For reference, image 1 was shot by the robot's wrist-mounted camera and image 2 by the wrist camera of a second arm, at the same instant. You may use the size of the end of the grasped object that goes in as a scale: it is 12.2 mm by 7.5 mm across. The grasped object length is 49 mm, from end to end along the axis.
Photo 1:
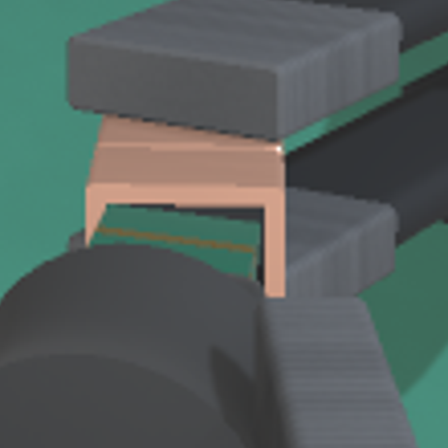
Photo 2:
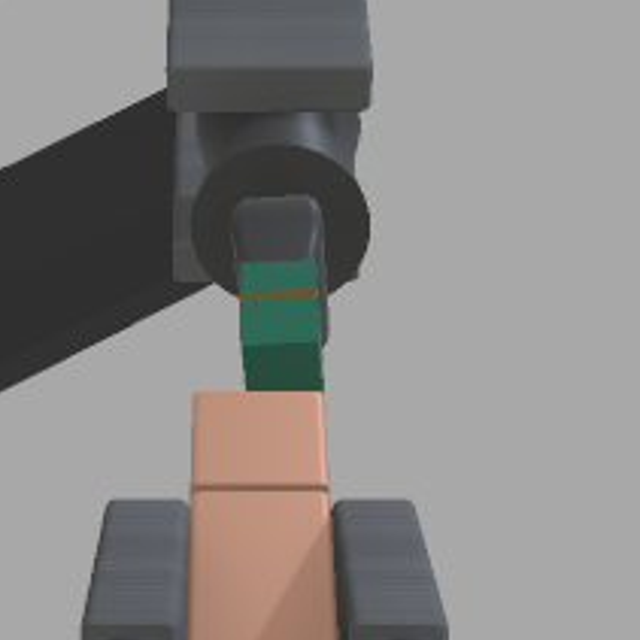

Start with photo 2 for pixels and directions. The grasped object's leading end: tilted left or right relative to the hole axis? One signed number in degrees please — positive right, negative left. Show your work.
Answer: Leading end at (284, 390)
30 mm back along its center line: (280, 215)
If it were straight, that would be at (278, 196)
The difference has a component of 1.3 px right
At about 9.07 px/mm, that's 1.3 / 9.07 = 0.1 mm
Its rear end leans asin(0.1 / 30) = 0° that way
Answer: 0
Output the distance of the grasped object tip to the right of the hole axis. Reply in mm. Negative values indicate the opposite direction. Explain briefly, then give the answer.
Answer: Leading end at (284, 390), hole at (258, 454)
Gap along the axis ≈ 8.4 mm
Pushed straight in, it lands at (286, 455)
Its miss has a component of 28.2 px right
Scale that way ≈ 10.79 px/mm
Offset = 28.2 / 10.79 = 2.6 mm
Answer: 2.6
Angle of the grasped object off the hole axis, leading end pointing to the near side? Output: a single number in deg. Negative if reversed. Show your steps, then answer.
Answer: Leading end at (284, 390)
30 mm back along its center line: (280, 215)
If it were straight, that would be at (278, 196)
The difference has a component of 18.3 px to the far side
At about 7.05 px/mm, that's 18.3 / 7.05 = 2.6 mm
Its rear end leans asin(2.6 / 30) = 5° that way, so its leading end points to the near side
Answer: 5
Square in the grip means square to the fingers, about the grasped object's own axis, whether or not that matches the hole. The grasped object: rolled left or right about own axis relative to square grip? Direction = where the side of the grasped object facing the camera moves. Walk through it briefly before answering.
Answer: Across its leading end, its midline runs from (247, 393) to (321, 388)
Square in the fingers, that would run from (247, 390) to (321, 391)
So it's rolled about 5° left
Answer: left
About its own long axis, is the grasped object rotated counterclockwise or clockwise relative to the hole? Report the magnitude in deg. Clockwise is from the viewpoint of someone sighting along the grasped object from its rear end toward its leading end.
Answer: 5 degrees clockwise
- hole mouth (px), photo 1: (184, 254)
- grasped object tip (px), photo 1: (181, 256)
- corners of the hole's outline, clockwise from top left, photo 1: (104, 203), (265, 206), (263, 305), (105, 301)
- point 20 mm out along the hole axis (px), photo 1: (176, 340)
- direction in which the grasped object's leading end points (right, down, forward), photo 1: [0.17, -0.17, 0.97]
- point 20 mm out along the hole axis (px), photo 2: (256, 309)
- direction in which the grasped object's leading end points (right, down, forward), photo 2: [-0.01, 0.55, -0.84]
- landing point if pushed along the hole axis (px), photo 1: (184, 224)
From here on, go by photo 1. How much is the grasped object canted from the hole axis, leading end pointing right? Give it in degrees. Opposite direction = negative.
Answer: 5
